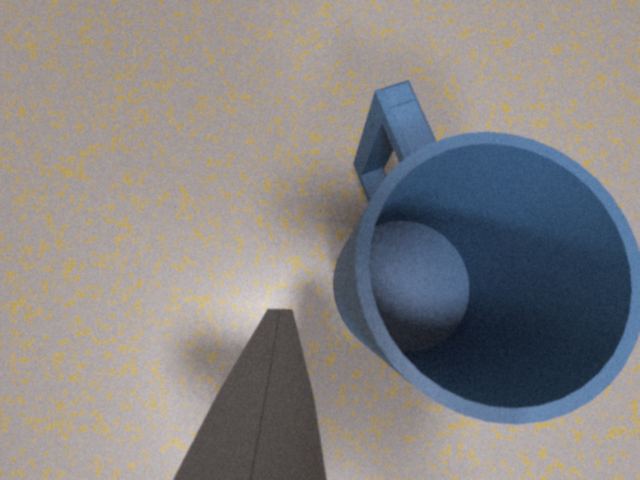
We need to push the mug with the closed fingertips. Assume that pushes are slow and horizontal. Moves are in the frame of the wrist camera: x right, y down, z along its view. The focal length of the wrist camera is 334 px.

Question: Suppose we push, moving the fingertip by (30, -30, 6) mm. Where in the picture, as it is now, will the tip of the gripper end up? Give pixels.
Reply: (367, 234)

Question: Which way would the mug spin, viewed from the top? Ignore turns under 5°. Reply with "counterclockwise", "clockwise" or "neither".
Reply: clockwise
